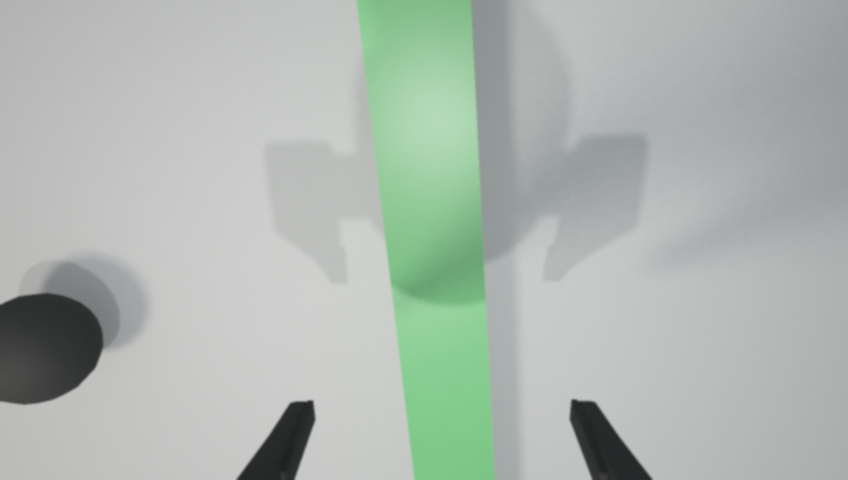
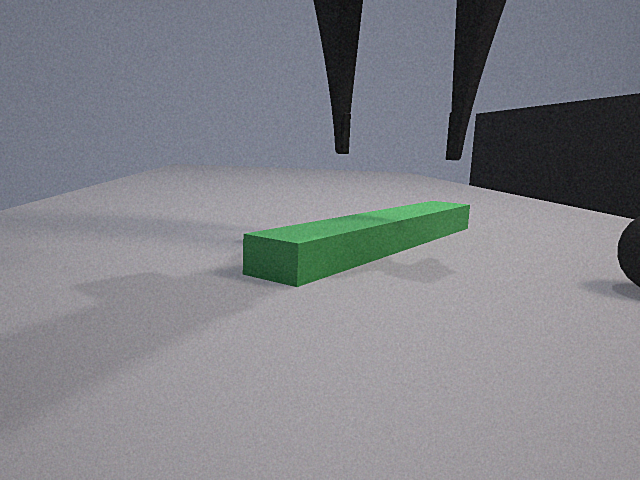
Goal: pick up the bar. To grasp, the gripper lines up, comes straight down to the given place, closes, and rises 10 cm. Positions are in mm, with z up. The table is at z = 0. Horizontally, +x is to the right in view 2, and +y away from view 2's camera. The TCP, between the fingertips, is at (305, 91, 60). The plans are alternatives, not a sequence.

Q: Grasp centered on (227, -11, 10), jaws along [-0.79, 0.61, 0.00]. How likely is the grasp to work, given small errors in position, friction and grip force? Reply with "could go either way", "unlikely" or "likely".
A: could go either way

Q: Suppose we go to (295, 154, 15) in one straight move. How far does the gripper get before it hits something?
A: About 68 mm

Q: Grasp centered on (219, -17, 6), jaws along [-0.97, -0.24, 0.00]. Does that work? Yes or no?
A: No

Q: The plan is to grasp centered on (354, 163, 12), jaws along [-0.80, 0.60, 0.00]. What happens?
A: It's held firmly, and lifts cleanly.

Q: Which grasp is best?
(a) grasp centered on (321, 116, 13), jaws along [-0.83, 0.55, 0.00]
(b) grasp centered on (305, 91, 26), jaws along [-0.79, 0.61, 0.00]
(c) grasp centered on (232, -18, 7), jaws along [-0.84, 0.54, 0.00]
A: (a)

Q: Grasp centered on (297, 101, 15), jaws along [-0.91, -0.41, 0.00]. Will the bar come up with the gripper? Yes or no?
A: No

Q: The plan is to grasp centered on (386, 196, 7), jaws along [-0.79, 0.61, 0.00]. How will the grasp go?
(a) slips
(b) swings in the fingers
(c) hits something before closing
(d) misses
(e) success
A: d
